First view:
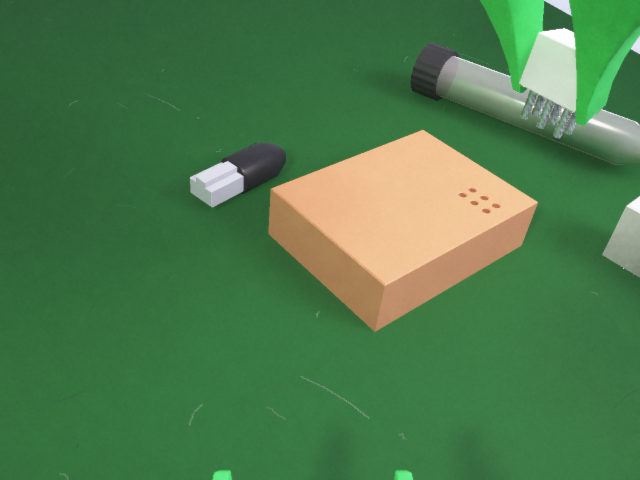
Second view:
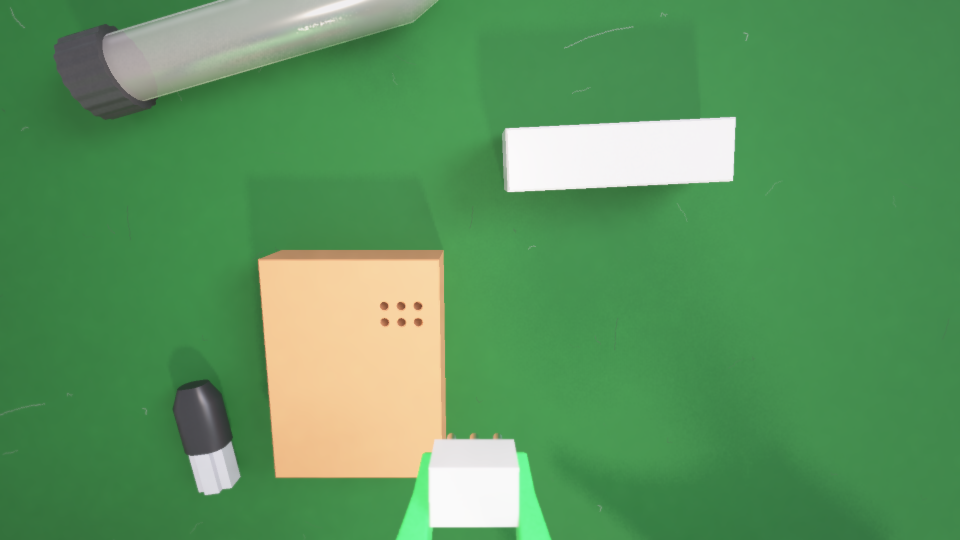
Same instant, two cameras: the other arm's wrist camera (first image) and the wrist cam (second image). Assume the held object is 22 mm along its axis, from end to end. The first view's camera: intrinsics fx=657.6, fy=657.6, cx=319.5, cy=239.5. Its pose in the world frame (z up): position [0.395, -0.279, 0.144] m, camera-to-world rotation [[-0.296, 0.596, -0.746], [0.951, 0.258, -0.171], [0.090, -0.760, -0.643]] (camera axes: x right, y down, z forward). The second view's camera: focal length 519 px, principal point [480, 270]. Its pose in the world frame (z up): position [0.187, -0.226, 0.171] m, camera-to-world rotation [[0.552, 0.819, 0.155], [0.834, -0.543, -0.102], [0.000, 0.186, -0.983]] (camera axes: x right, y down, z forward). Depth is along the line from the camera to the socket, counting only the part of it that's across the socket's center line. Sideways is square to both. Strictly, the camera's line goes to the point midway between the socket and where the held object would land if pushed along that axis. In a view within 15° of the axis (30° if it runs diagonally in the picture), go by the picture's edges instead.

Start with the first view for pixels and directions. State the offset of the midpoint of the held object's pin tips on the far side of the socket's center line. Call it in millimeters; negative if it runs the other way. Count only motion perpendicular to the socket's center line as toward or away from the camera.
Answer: -27
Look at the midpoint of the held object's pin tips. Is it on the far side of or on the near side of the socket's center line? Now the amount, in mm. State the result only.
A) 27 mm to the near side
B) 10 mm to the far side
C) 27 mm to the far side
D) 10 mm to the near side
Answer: A
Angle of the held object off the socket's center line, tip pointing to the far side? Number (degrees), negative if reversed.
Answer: -5
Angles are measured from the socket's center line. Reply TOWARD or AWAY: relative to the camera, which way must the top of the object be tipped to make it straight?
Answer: TOWARD
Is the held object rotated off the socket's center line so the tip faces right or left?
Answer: left
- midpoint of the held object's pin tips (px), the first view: [545, 125]
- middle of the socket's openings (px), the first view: [479, 199]
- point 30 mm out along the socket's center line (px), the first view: [503, 120]
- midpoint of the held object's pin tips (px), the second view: [474, 448]
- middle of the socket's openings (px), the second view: [400, 314]
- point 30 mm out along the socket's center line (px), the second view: [382, 347]
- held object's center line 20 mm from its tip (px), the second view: [473, 494]
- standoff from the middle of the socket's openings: 45 mm
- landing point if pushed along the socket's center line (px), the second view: [476, 371]
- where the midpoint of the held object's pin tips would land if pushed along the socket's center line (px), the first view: [497, 258]
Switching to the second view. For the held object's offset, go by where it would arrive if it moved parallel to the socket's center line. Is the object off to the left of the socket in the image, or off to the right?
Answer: It's off to the right.
